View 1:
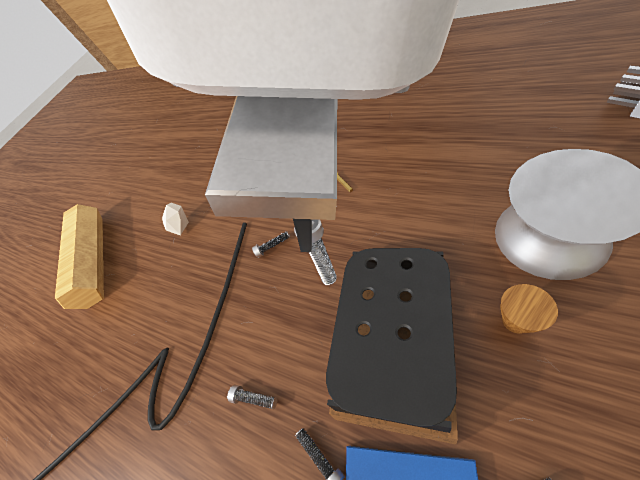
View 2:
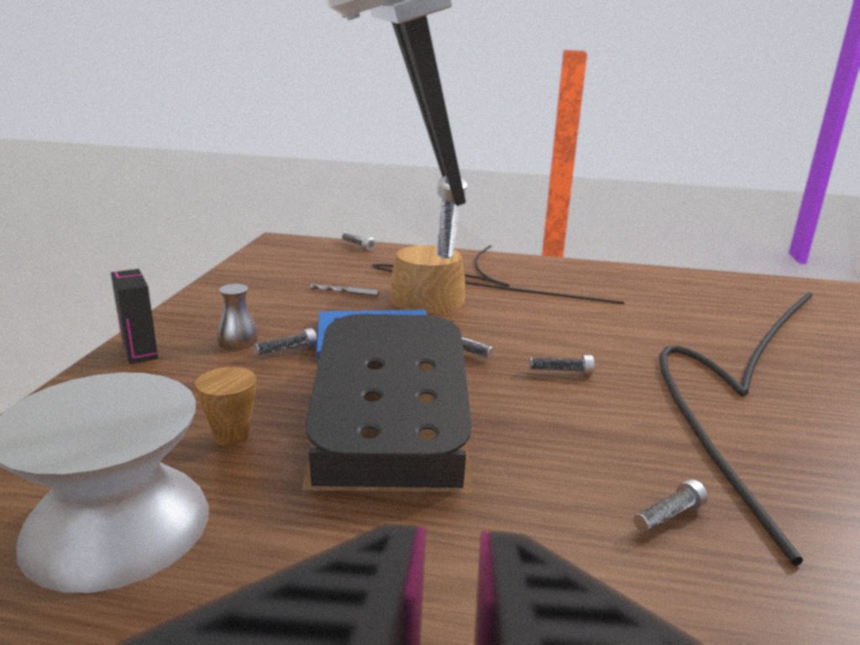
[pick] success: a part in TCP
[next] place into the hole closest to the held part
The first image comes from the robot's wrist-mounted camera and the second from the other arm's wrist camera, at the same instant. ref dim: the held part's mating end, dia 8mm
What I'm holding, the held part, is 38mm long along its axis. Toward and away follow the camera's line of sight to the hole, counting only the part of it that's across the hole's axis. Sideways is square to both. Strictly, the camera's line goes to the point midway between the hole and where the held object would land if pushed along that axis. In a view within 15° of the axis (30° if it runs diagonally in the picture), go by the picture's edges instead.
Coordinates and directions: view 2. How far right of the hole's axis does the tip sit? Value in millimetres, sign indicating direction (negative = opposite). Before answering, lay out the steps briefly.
Tip at [444, 254], hole at [425, 364]
Gap along the axis ≈ 63.2 mm
Pushed straight in, it lands at [438, 365]
Its miss has a component of 13.0 px right
Scale that way ≈ 1.94 px/mm
Offset = 13.0 / 1.94 = 6.7 mm
Answer: 6.7
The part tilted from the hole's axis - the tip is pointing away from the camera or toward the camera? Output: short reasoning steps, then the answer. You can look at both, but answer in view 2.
Tip at [444, 254]
30 mm back along its center line: [450, 197]
If it were straight, that would be at [448, 193]
The difference has a component of 3.5 px toward the camera
At about 0.83 px/mm, that's 3.5 / 0.83 = 4.2 mm
Its rear end leans asin(4.2 / 30) = 8° that way, so its tip points away from the camera
Answer: away
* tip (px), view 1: [329, 279]
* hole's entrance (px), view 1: [363, 328]
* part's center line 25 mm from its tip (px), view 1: [315, 245]
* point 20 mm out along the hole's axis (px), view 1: [357, 316]
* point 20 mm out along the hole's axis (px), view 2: [427, 331]
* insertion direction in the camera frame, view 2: [-0.04, 0.85, 0.52]
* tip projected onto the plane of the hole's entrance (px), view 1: [353, 326]
